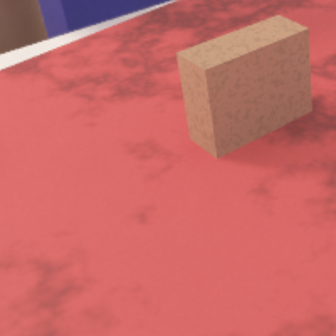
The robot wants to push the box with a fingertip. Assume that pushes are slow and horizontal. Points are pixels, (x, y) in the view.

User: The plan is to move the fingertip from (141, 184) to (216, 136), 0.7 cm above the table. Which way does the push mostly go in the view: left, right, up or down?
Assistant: right

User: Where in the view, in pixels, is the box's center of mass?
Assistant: (249, 83)

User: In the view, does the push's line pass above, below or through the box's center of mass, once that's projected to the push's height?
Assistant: Through it

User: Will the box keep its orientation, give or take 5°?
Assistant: Yes
